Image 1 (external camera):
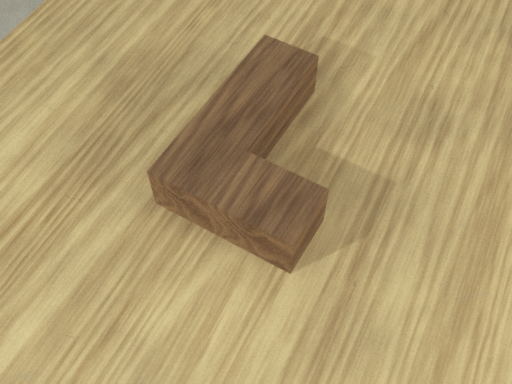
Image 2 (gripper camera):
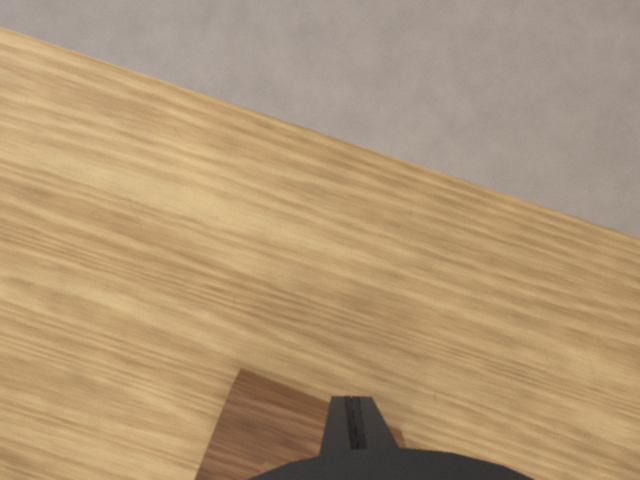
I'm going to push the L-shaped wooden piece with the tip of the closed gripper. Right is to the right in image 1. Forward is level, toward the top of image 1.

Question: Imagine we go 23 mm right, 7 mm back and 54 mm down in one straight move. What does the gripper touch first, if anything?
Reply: Nothing
